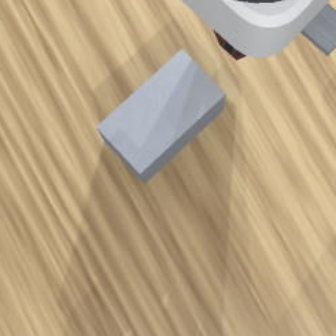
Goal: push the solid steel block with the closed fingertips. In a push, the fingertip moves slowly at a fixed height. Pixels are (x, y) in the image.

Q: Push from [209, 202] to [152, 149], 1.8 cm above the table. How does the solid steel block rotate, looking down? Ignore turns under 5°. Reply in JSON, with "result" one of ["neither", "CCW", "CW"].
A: {"result": "CW"}
